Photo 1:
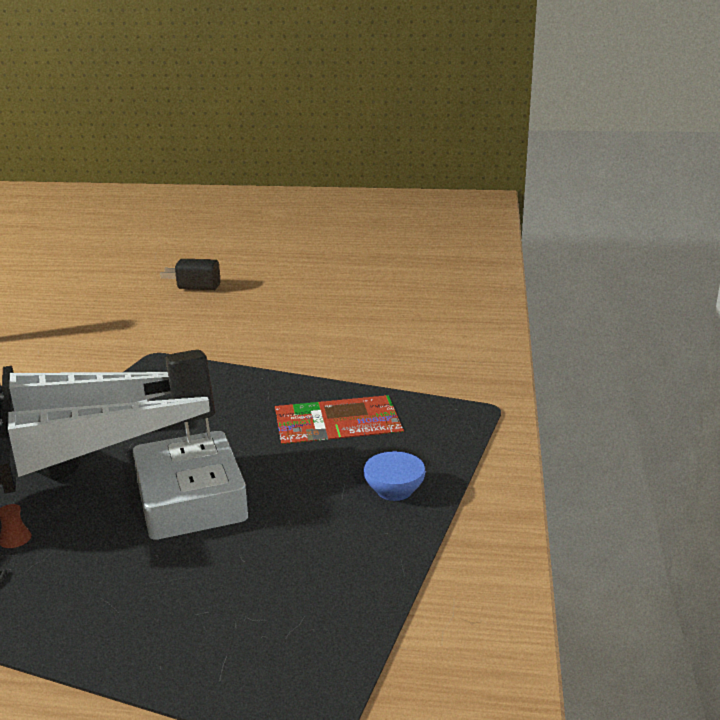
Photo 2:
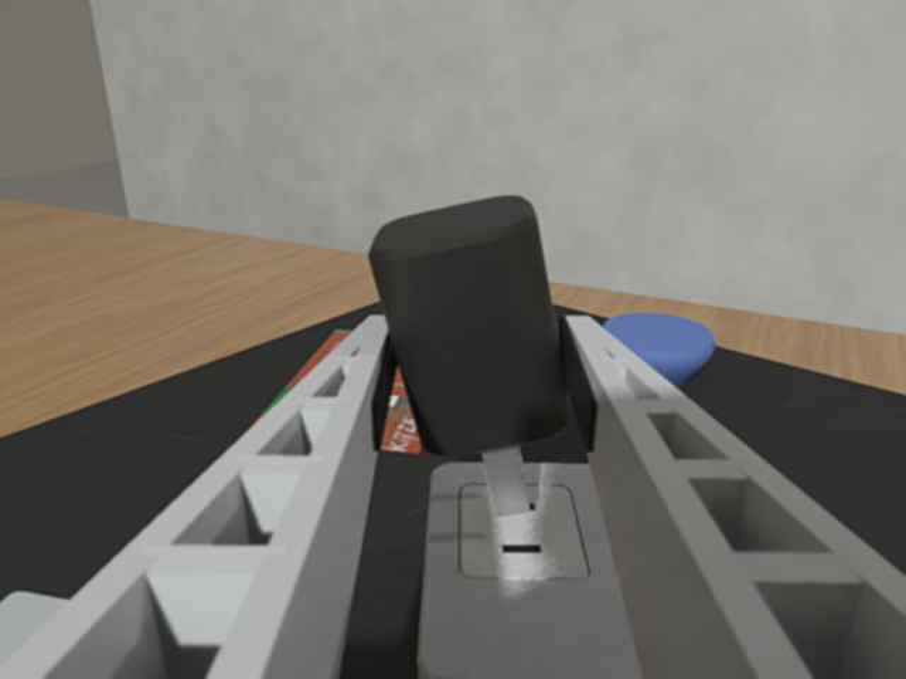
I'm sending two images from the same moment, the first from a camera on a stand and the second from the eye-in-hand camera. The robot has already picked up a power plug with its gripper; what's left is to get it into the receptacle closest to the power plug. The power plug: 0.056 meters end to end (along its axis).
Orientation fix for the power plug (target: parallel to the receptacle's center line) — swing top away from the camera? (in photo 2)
yes
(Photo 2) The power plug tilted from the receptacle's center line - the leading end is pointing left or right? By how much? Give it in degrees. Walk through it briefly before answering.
Leading end at (511, 493)
50 mm back along its center line: (457, 254)
If it were straight, that would be at (521, 246)
The difference has a component of 62.7 px left
At about 5.92 px/mm, that's 62.7 / 5.92 = 10.6 mm
Its top leans asin(10.6 / 50) = 12° that way, so its leading end points right
So: right, 12 degrees
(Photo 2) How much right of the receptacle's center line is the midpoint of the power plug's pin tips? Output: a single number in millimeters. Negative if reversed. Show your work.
Leading end at (511, 493), receptacle at (519, 527)
Gap along the axis ≈ 4.4 mm
Pushed straight in, it lands at (510, 511)
Its miss has a component of 8.9 px left
Scale that way ≈ 5.13 px/mm
Offset = 8.9 / 5.13 = 1.7 mm
So: -1.7
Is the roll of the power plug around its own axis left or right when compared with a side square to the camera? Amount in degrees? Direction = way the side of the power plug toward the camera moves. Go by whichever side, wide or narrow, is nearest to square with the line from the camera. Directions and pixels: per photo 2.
left, 4 degrees
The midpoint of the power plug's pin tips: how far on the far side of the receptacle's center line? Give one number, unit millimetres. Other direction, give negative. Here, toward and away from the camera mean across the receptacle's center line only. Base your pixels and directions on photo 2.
4.8
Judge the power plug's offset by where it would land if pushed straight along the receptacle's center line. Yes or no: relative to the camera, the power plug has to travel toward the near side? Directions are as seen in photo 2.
Yes
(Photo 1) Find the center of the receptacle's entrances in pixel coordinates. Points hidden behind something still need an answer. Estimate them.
(192, 448)
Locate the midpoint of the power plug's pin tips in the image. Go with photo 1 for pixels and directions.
(199, 440)
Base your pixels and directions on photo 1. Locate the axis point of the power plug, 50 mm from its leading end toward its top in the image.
(187, 364)
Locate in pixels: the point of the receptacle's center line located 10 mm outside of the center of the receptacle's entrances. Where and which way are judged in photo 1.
(191, 435)
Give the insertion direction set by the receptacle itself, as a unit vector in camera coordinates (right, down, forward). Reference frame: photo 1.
[0.02, 0.90, 0.43]
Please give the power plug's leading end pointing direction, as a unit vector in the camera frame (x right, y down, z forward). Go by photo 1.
[0.11, 0.96, 0.25]
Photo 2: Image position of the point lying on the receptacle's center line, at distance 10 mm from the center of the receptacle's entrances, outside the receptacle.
(521, 483)
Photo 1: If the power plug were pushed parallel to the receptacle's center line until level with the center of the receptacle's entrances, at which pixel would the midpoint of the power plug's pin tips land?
(200, 446)
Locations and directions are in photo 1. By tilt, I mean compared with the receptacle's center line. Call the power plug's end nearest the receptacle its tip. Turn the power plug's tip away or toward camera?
away
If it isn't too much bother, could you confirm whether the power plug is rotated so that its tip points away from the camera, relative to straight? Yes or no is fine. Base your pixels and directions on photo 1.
No
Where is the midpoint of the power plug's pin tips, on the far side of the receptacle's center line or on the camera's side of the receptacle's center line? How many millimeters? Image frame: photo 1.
far side, 1.8 mm
